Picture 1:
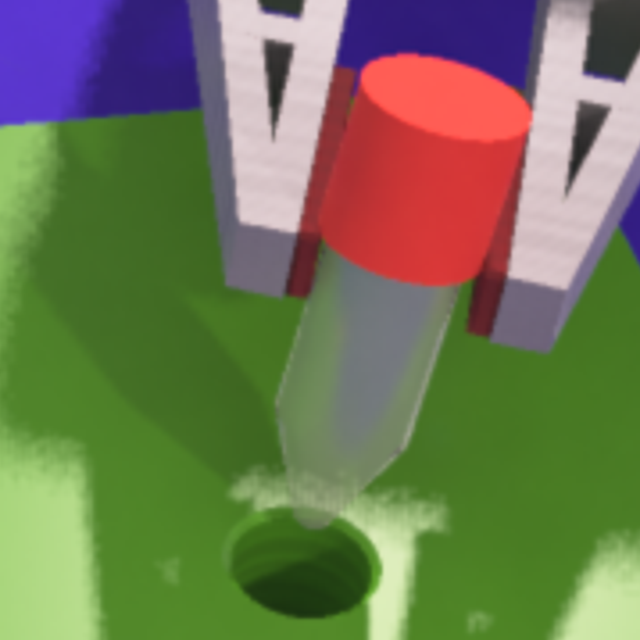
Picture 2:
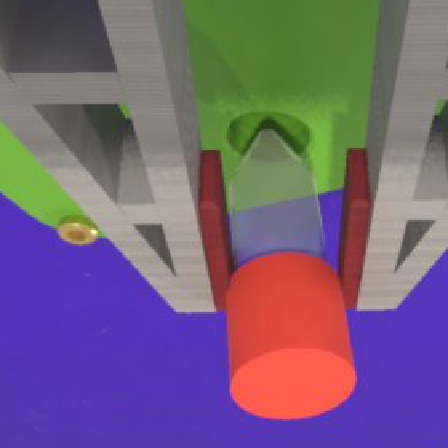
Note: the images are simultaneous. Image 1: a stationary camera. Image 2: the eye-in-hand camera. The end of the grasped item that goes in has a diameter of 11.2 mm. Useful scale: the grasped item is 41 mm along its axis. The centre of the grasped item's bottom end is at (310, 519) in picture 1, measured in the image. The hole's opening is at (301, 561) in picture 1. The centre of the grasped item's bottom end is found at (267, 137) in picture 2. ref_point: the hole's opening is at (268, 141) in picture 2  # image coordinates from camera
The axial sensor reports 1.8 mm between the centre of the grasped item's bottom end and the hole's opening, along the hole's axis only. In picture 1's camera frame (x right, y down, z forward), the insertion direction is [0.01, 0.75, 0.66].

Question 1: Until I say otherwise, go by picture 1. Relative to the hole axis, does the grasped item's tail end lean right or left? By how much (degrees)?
6 degrees right
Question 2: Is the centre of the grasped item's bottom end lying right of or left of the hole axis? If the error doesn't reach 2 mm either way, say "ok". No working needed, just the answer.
ok
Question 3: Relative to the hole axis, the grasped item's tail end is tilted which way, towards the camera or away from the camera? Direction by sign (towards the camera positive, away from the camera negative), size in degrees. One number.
-12
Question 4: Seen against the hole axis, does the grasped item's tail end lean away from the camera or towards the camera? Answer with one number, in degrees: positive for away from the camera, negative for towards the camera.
12
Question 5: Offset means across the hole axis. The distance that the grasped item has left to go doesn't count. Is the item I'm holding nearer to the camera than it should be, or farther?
It's farther than it should be.
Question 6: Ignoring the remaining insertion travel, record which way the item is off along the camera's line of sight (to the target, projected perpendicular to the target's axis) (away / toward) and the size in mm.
Away, 3 mm
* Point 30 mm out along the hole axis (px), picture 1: (349, 293)
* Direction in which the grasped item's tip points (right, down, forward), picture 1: [-0.16, 0.85, 0.51]
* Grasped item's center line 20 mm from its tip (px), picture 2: (278, 244)
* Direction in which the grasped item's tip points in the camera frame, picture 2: [-0.10, -0.76, 0.64]
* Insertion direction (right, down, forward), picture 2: [0.02, -0.88, 0.47]
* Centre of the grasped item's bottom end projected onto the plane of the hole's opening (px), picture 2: (267, 126)
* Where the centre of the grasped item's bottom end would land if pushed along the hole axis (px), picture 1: (307, 534)
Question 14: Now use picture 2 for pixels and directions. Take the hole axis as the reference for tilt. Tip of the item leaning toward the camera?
No
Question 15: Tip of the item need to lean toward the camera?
Yes
